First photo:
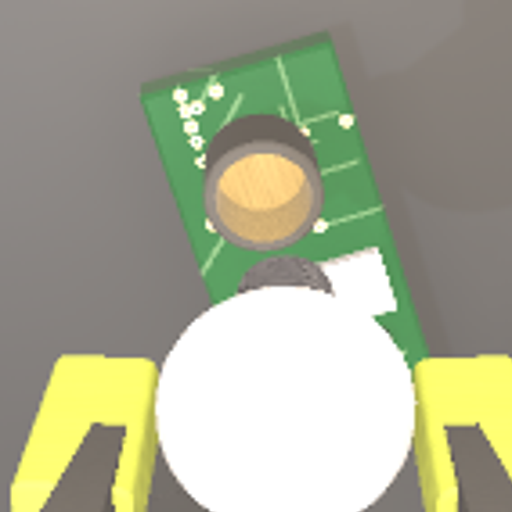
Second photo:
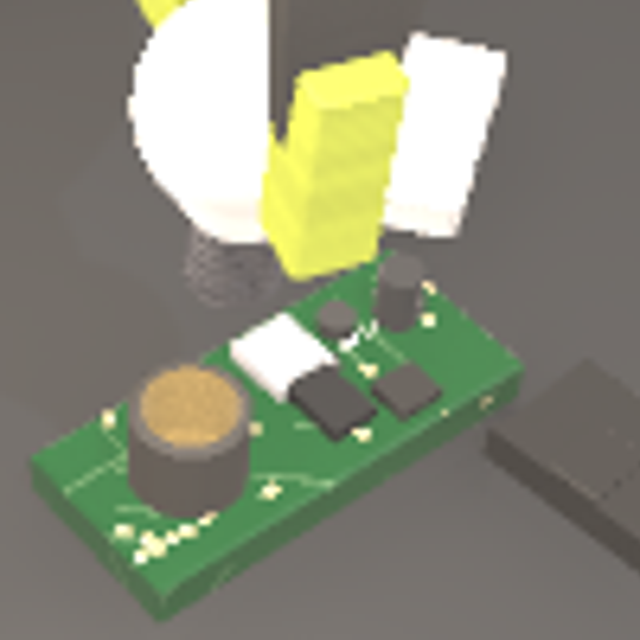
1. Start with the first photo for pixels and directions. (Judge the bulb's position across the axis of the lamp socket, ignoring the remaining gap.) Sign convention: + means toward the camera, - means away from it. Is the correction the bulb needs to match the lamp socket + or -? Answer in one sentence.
The correction is +.
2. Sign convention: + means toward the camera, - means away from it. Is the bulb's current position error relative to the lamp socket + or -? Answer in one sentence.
The error is -.
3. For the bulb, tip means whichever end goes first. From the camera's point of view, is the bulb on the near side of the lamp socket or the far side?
The far side.
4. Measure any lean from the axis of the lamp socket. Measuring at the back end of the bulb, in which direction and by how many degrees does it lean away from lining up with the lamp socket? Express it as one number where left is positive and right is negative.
+3°
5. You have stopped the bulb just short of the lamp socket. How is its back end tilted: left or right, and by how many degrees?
Left, 3°
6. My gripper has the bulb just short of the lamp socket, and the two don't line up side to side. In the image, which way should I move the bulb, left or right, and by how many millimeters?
Left, 1.3 mm
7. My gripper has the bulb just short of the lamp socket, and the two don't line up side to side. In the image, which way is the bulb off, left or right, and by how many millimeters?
Right, 1.3 mm
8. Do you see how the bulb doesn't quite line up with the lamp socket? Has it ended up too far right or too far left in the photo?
It's ended up too far right.
